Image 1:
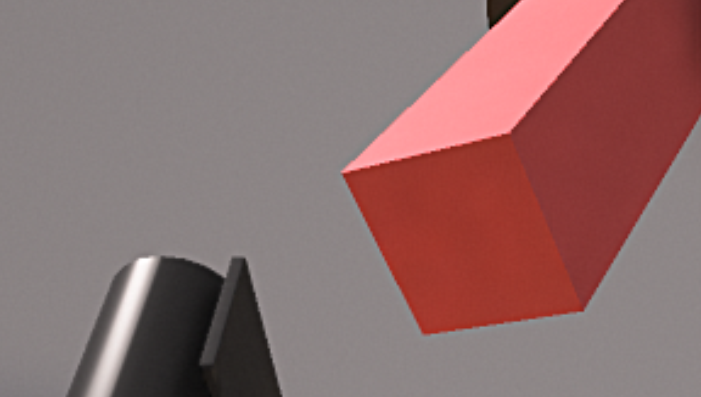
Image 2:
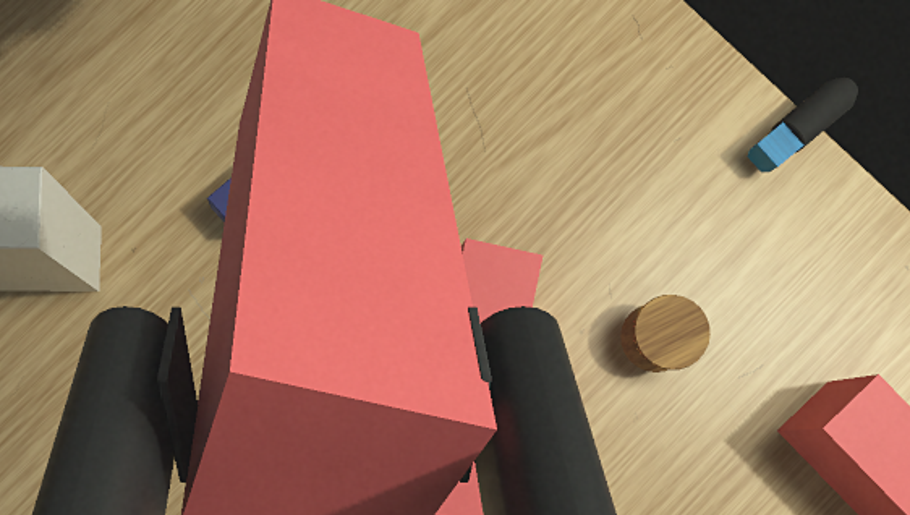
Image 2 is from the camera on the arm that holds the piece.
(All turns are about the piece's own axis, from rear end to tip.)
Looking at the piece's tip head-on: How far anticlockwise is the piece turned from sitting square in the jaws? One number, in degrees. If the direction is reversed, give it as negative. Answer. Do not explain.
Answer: 18
